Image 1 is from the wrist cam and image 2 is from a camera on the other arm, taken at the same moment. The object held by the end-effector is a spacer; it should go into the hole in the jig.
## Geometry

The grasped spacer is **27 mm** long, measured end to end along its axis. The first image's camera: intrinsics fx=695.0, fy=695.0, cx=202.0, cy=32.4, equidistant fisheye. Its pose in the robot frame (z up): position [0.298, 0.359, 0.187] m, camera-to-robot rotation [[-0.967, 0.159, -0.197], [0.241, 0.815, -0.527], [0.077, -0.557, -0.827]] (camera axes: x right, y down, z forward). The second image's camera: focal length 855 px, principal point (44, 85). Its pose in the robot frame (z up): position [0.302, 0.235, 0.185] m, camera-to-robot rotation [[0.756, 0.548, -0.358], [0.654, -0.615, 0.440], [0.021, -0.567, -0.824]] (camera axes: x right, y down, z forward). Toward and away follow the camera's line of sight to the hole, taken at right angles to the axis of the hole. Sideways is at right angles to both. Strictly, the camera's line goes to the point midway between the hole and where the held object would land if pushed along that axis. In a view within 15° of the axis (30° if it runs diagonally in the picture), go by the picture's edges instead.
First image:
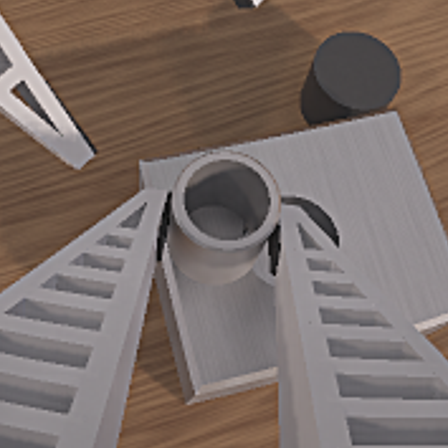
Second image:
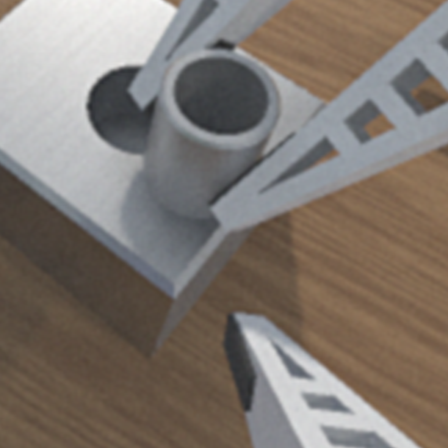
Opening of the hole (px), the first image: (291, 242)
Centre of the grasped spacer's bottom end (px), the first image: (214, 240)
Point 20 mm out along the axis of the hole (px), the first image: (310, 213)
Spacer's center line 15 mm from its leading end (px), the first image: (221, 218)
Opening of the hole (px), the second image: (140, 108)
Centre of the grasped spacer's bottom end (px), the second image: (195, 170)
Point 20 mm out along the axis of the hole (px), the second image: (152, 49)
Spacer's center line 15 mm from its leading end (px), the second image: (208, 130)
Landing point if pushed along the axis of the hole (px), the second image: (195, 170)
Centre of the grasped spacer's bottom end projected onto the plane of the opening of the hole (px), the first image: (214, 240)

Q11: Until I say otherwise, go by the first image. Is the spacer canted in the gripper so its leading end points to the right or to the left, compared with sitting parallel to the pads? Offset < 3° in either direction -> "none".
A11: none

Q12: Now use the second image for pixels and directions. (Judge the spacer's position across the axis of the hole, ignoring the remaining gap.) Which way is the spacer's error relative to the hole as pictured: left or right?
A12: Right

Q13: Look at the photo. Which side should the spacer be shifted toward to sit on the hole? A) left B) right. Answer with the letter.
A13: A
